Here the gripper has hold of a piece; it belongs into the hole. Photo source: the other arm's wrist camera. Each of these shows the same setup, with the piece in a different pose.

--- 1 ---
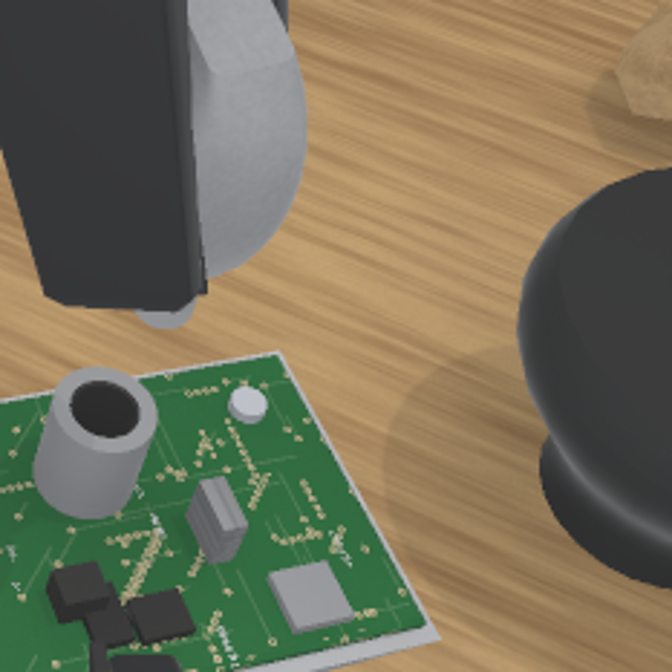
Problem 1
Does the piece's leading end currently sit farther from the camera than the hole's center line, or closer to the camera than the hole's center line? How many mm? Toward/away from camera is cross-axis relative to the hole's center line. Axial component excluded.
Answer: Closer, 2.3 mm
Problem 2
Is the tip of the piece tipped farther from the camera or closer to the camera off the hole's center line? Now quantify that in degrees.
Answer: Farther, 16 degrees

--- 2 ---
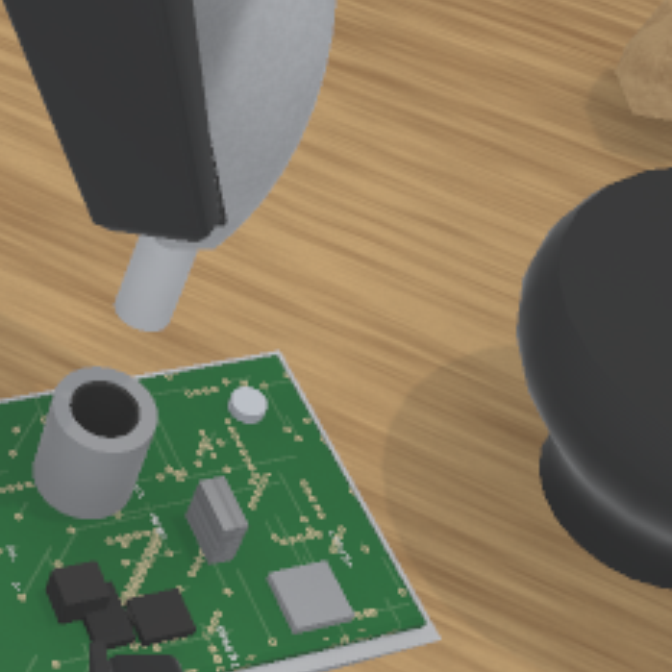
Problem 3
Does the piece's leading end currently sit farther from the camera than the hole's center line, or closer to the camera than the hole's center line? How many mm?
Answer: Farther, 8.1 mm
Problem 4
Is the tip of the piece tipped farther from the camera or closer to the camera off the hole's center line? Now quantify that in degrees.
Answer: Closer, 13 degrees

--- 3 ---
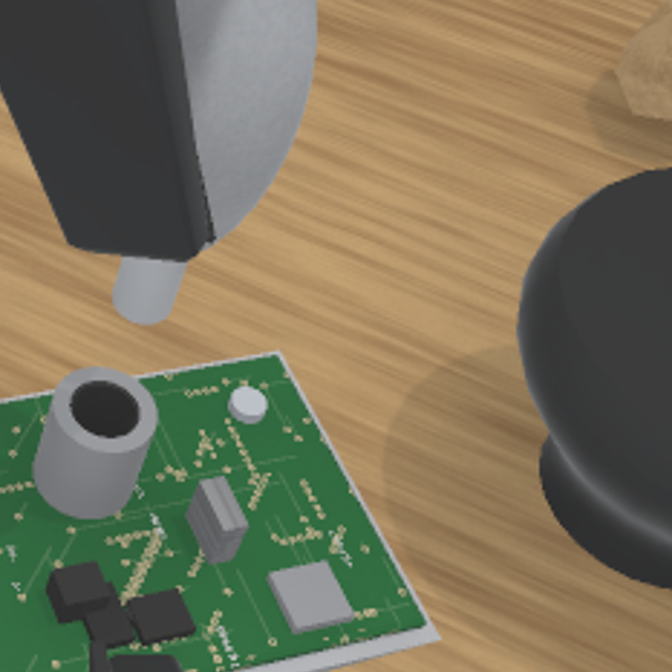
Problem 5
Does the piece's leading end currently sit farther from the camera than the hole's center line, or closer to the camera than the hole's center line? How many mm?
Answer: Farther, 0.2 mm
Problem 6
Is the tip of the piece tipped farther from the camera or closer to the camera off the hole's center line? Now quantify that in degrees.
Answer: 0 degrees

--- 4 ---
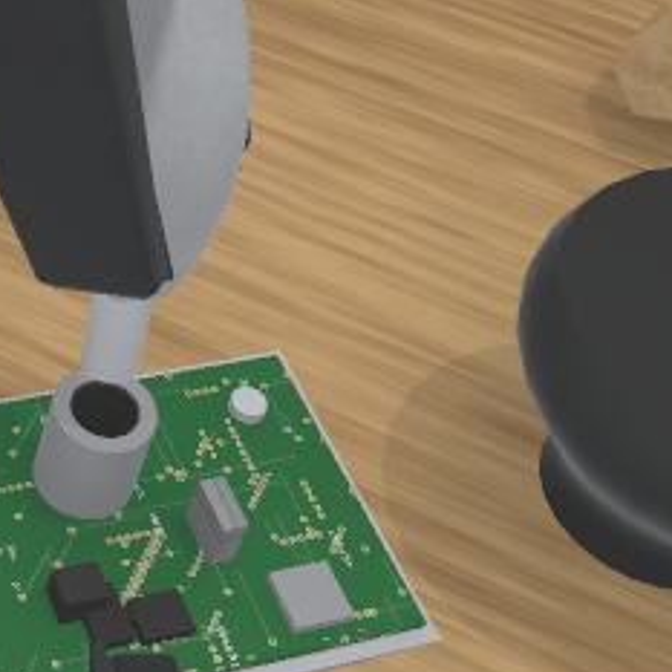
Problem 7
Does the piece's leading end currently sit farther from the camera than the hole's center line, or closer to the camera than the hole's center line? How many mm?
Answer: Farther, 0.3 mm
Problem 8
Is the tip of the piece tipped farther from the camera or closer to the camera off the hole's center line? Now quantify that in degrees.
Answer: Closer, 11 degrees
